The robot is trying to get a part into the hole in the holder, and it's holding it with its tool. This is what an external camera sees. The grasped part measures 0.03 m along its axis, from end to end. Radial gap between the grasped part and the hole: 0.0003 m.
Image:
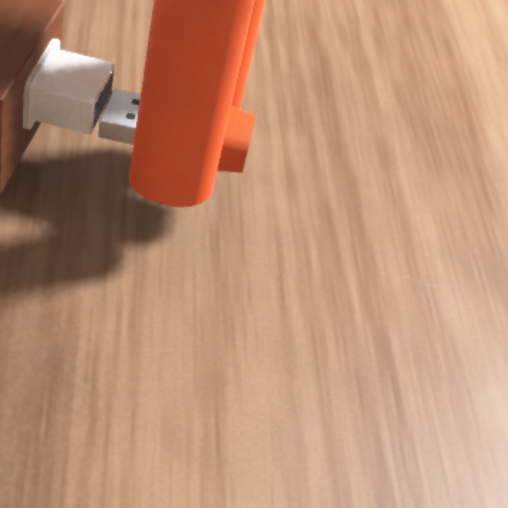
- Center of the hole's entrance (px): (103, 98)
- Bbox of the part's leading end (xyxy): [97, 87, 113, 137]
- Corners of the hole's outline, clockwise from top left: (112, 72), (110, 92), (93, 125), (96, 105)
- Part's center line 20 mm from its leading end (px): (200, 133)
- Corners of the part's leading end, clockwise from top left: (113, 87), (111, 105), (97, 137), (99, 119)
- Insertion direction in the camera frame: [-0.95, -0.26, 0.14]
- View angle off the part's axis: 82°
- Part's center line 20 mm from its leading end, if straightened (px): (199, 135)
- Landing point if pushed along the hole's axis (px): (99, 110)

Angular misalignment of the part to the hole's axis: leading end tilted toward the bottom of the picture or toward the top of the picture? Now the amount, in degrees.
1° down

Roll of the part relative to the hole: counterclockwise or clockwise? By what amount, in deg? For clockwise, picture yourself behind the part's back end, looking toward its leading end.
0°

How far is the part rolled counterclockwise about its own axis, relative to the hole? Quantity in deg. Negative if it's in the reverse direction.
0

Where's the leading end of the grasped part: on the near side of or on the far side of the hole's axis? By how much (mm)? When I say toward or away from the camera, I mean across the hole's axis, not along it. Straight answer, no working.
1 mm to the near side

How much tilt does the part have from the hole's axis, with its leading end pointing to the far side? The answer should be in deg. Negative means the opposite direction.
-2

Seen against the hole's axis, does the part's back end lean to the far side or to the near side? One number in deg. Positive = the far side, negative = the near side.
2
